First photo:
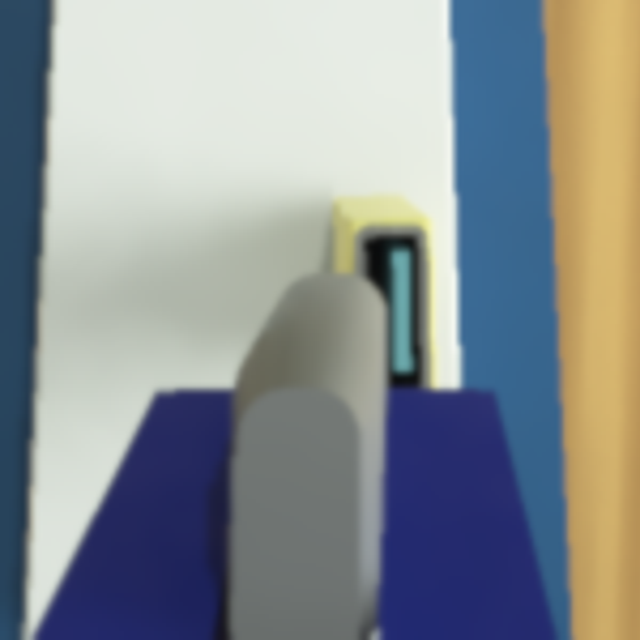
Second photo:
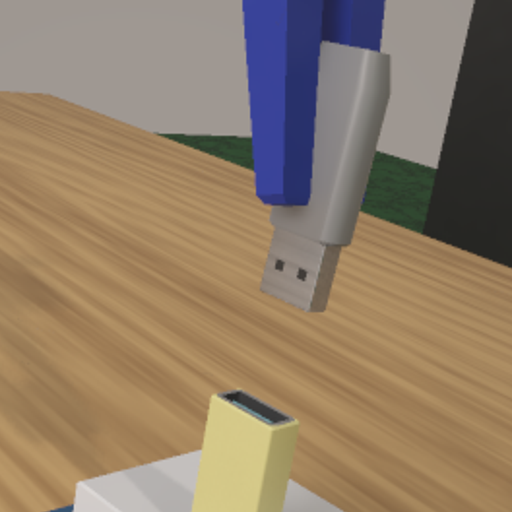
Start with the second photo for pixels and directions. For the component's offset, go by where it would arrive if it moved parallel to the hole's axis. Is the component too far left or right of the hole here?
right
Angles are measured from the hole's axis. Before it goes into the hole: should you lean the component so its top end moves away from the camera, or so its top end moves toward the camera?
toward
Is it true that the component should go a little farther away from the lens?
No
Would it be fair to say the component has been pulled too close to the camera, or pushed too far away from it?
pushed
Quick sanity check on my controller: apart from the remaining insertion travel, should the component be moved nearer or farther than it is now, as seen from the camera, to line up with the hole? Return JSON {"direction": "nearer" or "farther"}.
{"direction": "nearer"}
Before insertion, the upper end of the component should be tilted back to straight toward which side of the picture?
Left
